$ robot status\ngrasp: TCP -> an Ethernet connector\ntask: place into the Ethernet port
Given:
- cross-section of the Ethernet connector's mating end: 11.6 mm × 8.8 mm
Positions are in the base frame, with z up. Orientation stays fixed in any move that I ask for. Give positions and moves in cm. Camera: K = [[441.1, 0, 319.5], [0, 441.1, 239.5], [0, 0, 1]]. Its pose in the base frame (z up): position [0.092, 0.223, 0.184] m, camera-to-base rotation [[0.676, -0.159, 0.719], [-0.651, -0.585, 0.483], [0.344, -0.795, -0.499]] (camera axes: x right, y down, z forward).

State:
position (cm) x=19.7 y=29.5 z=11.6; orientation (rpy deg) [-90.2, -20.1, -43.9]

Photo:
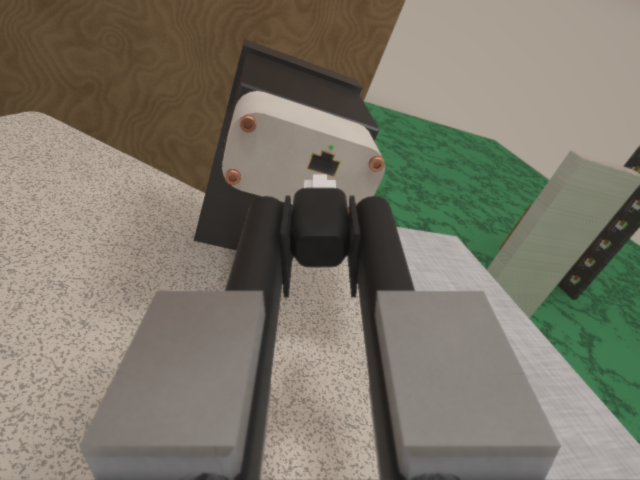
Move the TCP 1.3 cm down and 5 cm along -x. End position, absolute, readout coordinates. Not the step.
x=14.7 y=29.5 z=10.3
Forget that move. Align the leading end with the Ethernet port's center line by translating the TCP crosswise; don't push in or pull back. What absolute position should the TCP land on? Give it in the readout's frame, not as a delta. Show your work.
Now at x=19.7 y=29.5 z=11.6
Move by x=0.3 y=-0.2 z=0.1
x: 19.7 + 0.3 = 20.0
y: 29.5 - 0.2 = 29.3
z: 11.6 + 0.1 = 11.7
Answer: x=20.0 y=29.3 z=11.7
